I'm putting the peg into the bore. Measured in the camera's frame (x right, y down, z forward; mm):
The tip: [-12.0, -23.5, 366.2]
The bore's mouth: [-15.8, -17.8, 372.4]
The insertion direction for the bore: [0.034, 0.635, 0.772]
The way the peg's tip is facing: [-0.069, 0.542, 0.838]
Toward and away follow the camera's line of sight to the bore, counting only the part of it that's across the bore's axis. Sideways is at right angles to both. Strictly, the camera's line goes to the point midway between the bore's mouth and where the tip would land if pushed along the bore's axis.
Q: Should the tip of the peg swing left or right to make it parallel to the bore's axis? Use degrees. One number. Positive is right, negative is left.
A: 5.3

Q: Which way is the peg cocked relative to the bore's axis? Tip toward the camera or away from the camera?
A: Away

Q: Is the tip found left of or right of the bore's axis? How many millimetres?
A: Right, 4.1 mm

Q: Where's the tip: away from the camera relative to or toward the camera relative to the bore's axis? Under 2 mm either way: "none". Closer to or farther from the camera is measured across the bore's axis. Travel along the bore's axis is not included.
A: none
